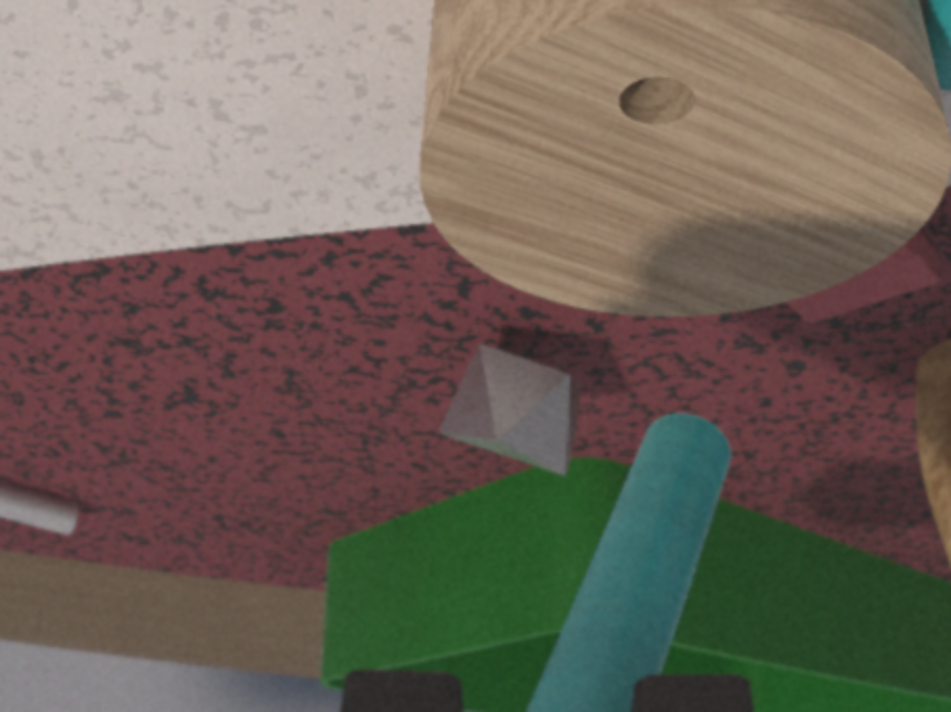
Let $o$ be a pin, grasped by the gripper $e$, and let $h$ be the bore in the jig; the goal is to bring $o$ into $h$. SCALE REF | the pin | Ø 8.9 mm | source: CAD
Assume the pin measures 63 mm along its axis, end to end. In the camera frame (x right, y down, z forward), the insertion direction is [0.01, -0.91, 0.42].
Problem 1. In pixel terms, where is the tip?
[687, 449]

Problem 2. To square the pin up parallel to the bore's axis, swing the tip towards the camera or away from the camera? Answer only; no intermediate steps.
Towards

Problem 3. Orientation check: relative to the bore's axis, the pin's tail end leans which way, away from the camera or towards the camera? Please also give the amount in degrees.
Towards, 30°

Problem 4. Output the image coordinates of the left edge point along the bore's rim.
[618, 103]

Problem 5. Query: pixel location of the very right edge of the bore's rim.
[695, 99]

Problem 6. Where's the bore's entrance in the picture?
[656, 101]

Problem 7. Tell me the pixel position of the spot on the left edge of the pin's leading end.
[644, 444]

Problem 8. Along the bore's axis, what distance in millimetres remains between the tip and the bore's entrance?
47 mm

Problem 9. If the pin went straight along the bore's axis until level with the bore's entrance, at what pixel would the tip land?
[667, 80]

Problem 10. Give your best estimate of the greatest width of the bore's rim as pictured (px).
77 px

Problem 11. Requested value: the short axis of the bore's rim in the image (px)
47 px

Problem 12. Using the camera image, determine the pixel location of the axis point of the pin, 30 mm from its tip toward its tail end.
[603, 671]

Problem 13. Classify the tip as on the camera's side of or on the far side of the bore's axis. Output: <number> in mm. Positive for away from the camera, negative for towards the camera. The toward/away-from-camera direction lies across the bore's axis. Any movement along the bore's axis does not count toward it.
-4

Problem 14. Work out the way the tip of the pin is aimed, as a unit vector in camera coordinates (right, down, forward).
[0.31, -0.56, 0.76]

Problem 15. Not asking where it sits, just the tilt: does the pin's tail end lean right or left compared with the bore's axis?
Left

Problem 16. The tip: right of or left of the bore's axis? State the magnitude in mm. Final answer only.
Right, 1 mm

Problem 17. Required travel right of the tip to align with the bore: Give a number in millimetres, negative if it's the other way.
-1
